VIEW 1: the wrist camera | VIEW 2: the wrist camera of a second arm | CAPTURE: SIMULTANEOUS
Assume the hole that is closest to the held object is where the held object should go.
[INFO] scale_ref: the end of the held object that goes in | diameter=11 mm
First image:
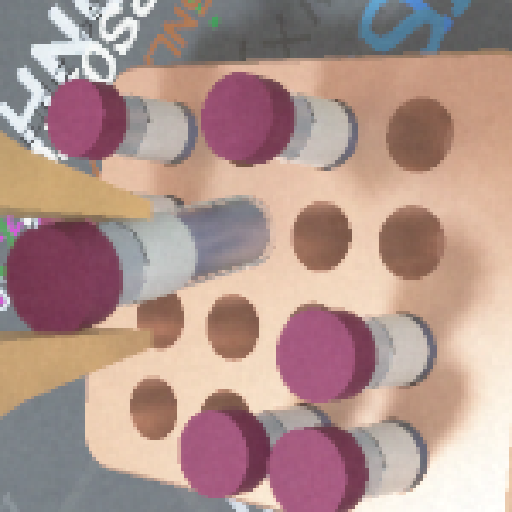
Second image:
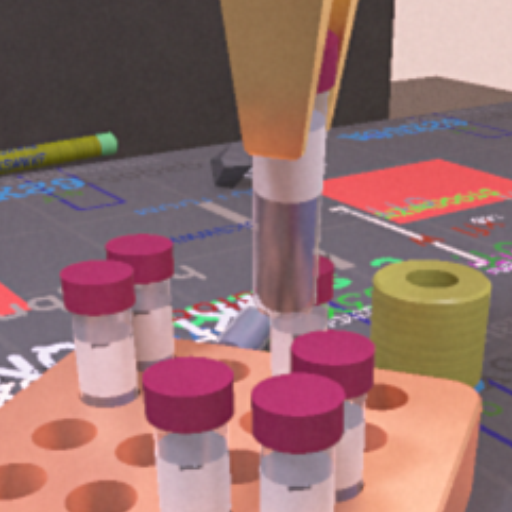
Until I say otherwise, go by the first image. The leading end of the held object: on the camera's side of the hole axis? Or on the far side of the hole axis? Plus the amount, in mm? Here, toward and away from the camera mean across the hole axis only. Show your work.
The first image: tip at [247, 230], hole at [320, 236]
The second image: tip at [284, 303], hole at [270, 421]
Let g be the gap along the axis, d the offset away from the first image's camera, and s the offset downward in the first image
s ≈ -0.1 mm
In the first image it looks 10.8 mm out along the axis: 0.55 g + 0.84 d = 10.8
In the second image it looks 20.6 mm out along the axis: 0.87 g + 0.17 d - 0.45 s = 20.6
Solving: g = 24.2 mm, d = -3.0 mm
Answer: Camera's side, 3.0 mm
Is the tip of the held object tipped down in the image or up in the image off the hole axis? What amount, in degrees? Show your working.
Tip at [247, 230]
30 mm back along its center line: [124, 262]
If it were straight, that would be at [108, 220]
The difference has a component of 40.5 px down in the image
At about 7.84 px/mm, that's 40.5 / 7.84 = 5.2 mm
Its tail end leans asin(5.2 / 30) = 10° that way, so its tip points up in the image
Answer: Up, 10°
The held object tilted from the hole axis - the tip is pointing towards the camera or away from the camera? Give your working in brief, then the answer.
Tip at [247, 230]
30 mm back along its center line: [124, 262]
If it were straight, that would be at [108, 220]
The difference has a component of 15.8 px towards the camera
At about 5.76 px/mm, that's 15.8 / 5.76 = 2.7 mm
Its tail end leans asin(2.7 / 30) = 5° that way, so its tip points away from the camera
Answer: Away
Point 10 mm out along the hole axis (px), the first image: [286, 234]
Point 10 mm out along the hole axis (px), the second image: [269, 373]
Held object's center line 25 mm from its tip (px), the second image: [288, 168]
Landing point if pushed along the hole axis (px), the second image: [284, 423]
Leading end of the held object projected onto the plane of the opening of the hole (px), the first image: [335, 236]
